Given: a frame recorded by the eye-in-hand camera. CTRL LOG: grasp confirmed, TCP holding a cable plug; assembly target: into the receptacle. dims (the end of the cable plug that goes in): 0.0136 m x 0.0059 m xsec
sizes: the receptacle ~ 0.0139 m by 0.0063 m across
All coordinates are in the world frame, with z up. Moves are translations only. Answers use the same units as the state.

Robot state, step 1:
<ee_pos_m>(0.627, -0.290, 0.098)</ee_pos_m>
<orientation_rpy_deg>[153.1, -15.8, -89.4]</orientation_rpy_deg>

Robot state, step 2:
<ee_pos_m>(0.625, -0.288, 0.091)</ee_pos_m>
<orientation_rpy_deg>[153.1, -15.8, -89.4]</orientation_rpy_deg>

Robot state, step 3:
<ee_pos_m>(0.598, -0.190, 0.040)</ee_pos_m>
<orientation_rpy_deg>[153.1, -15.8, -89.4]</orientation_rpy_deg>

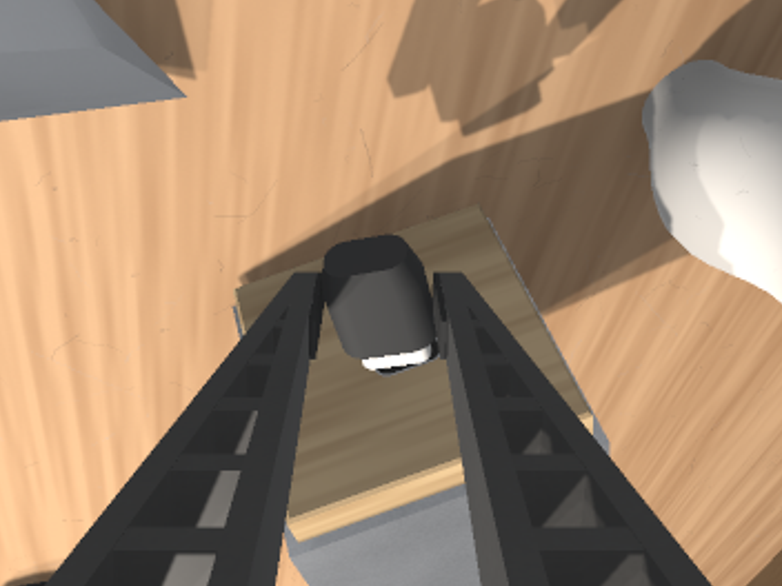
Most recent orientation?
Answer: [153.1, -15.8, -89.4]
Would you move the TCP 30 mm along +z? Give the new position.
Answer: (0.598, -0.190, 0.070)
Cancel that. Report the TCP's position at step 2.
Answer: (0.625, -0.288, 0.091)
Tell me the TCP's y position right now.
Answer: -0.190 m
